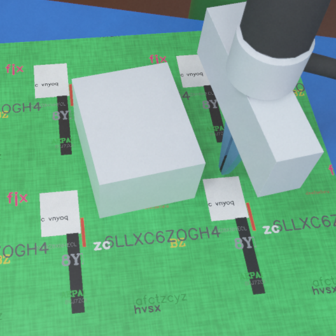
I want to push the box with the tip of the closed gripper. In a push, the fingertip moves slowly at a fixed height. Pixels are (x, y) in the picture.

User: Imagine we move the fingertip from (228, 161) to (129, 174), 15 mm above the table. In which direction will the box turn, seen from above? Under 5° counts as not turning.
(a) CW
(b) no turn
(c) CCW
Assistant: a
